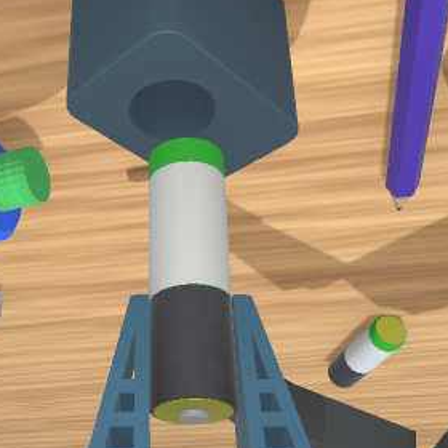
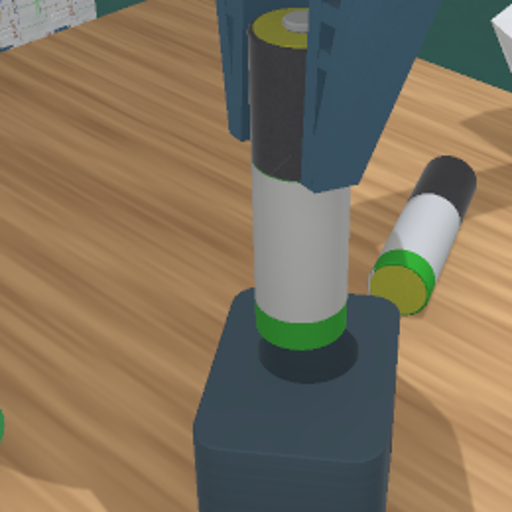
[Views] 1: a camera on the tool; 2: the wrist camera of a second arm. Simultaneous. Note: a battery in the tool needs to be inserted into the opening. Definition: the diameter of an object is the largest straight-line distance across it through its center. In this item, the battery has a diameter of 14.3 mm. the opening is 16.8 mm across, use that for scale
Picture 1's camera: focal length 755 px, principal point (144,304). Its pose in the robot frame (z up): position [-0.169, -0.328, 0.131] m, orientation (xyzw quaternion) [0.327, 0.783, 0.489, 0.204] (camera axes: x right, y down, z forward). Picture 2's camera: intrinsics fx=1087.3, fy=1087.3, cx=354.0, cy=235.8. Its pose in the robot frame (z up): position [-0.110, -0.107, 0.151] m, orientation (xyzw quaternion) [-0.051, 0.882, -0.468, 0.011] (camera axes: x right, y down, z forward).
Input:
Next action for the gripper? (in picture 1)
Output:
Move the battery 2.4 mm to the left and 3.5 mm nearer to the camera. Then guide it straight in.
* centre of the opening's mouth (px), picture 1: (172,111)
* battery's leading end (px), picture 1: (186,159)
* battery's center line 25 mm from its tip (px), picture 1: (189,275)
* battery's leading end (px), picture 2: (301,322)
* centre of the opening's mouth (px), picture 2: (308,349)
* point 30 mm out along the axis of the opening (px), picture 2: (309,196)
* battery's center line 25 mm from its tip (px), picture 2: (301,187)
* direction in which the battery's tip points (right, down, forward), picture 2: [-0.03, 0.83, 0.56]
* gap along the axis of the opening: 9.0 mm
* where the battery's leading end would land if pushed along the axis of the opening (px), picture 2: (301,365)
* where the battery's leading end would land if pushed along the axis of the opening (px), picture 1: (184,122)
